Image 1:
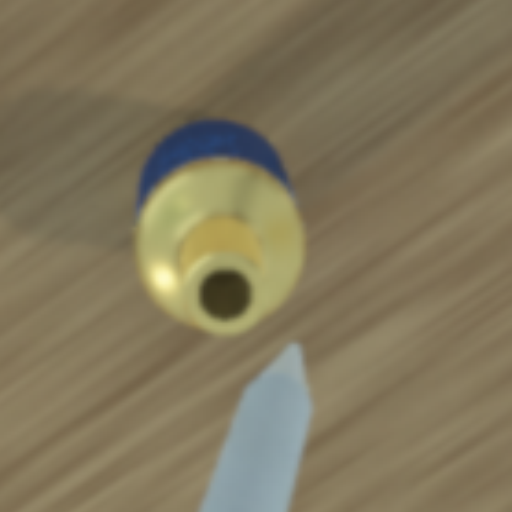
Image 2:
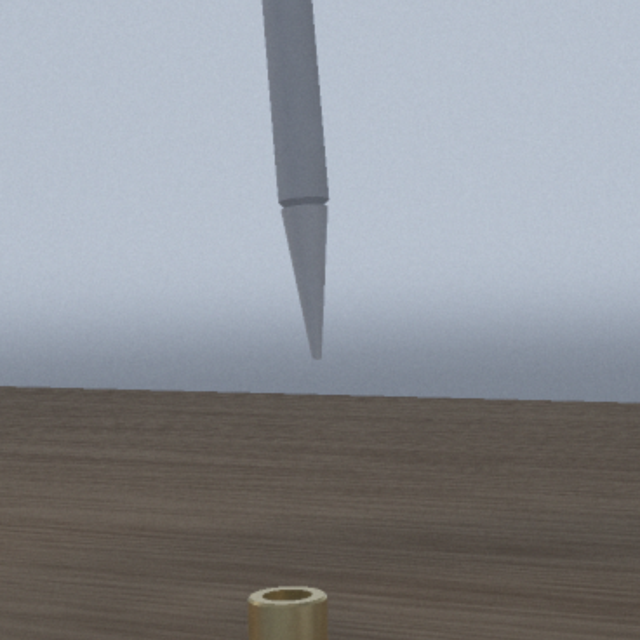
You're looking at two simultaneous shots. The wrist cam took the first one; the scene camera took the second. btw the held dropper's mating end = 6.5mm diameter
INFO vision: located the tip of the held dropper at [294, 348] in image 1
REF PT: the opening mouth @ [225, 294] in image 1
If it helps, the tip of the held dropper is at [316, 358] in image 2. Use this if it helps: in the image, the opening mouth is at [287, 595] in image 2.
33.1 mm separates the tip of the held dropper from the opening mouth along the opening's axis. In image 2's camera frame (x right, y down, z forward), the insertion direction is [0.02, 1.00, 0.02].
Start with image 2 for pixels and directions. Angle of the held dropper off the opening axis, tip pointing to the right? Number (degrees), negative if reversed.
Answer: 3

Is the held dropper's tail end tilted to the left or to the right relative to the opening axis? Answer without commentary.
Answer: left

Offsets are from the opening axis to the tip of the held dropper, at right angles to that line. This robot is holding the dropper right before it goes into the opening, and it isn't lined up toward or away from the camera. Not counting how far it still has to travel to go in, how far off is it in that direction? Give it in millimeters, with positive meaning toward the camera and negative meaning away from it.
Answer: +5.1 mm

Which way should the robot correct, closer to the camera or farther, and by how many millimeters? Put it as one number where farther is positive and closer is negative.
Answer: +5.1 mm

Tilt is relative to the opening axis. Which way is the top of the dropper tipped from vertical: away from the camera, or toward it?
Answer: away

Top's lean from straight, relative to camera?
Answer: 8° away from the camera.
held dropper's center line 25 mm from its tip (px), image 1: [273, 417]
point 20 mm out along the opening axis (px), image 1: [230, 336]
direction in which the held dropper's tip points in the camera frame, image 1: [0.14, -0.37, 0.92]
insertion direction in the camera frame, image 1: [-0.01, -0.38, 0.93]
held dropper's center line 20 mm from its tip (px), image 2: [304, 213]
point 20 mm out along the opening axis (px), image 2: [284, 451]
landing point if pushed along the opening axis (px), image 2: [322, 602]
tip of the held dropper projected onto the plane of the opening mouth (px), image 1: [277, 278]
